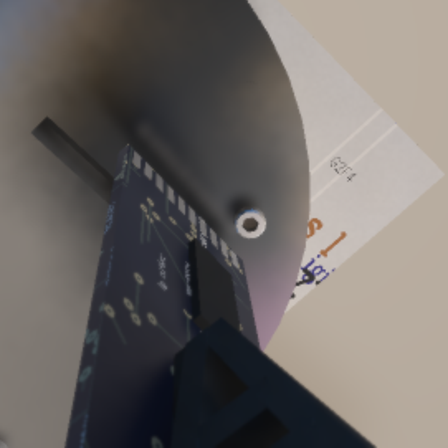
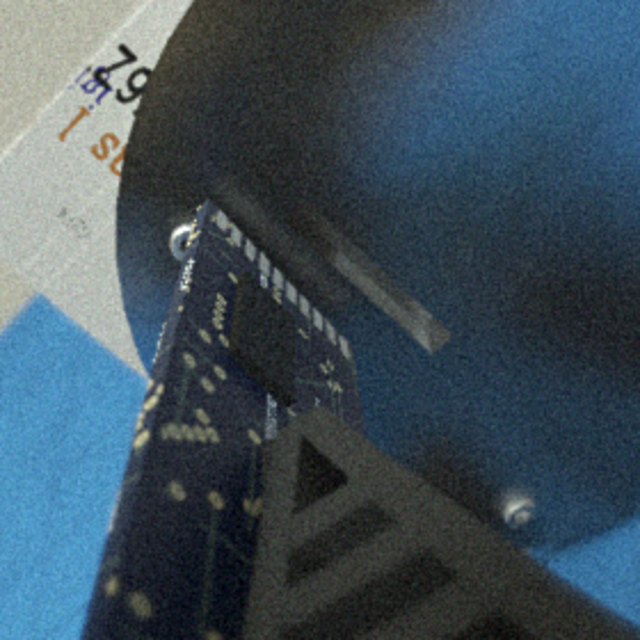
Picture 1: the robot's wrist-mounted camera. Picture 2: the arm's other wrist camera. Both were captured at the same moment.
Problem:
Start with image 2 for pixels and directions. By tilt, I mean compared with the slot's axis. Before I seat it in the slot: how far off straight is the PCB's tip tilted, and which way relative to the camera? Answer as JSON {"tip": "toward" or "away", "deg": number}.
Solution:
{"tip": "away", "deg": 3}

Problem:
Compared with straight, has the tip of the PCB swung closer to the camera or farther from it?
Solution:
farther

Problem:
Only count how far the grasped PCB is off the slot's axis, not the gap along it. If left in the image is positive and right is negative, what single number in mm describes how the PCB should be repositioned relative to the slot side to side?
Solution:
-9.5 mm

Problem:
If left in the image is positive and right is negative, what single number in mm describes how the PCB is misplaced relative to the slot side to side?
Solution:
+9.5 mm

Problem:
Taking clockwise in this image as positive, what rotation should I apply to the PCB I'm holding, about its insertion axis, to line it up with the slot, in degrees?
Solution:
-4°

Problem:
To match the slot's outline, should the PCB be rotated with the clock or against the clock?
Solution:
against

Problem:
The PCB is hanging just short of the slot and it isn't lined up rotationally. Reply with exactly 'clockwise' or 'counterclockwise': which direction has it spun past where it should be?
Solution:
clockwise

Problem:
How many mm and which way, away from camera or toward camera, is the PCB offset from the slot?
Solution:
3.5 mm toward the camera.

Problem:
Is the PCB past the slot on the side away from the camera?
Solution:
No

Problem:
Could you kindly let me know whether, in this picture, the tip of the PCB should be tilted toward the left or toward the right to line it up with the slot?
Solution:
The tip should be tilted toward the left.

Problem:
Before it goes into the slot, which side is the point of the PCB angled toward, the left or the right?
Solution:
It's angled toward the right.

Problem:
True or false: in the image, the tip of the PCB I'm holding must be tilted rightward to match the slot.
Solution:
False
